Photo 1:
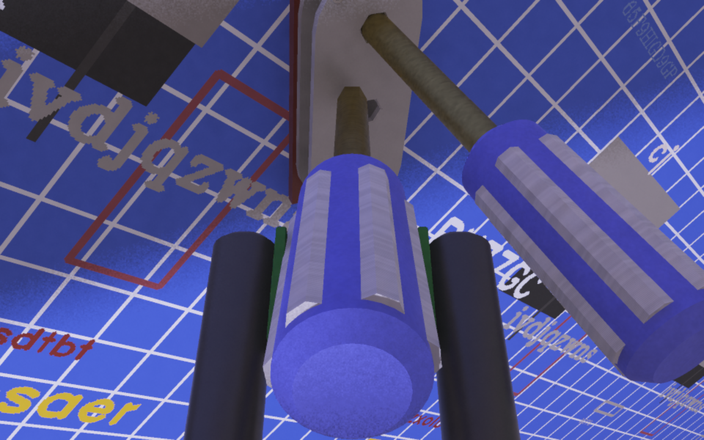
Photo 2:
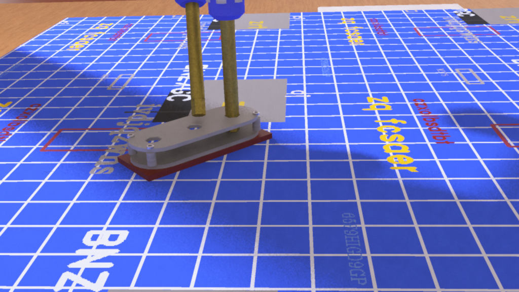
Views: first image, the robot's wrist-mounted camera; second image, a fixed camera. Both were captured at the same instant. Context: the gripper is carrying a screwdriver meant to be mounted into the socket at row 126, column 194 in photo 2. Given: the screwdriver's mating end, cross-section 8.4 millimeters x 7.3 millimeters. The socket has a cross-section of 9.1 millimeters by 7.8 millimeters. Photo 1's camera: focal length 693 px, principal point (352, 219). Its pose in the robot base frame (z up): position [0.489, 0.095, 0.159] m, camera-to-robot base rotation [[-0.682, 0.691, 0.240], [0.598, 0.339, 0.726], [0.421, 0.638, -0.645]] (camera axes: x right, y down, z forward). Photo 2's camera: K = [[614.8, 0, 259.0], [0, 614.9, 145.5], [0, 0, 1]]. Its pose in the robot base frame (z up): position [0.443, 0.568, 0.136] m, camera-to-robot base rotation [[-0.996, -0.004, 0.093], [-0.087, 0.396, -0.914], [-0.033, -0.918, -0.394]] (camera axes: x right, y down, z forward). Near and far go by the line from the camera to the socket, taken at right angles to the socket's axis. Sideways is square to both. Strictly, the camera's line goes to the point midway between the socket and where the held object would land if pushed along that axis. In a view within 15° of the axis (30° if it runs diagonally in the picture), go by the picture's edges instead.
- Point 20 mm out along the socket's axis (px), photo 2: (191, 94)
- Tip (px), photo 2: (198, 115)

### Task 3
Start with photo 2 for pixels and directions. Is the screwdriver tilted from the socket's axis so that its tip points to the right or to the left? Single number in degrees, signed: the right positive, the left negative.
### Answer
-1
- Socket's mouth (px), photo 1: (367, 112)
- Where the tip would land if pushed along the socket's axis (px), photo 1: (348, 93)
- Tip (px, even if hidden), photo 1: (352, 98)
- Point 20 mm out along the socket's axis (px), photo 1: (398, 150)
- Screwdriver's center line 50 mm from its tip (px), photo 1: (352, 161)
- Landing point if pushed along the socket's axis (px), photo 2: (199, 120)

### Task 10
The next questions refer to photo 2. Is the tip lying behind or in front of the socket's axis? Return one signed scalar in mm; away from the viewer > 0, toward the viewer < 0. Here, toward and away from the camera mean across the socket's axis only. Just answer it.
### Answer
10.3

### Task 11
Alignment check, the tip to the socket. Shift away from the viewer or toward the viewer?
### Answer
Toward

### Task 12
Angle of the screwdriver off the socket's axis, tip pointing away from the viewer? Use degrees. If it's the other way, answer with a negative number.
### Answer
-31

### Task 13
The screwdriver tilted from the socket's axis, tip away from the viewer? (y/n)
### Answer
No
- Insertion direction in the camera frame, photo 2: [0.03, 0.92, 0.39]
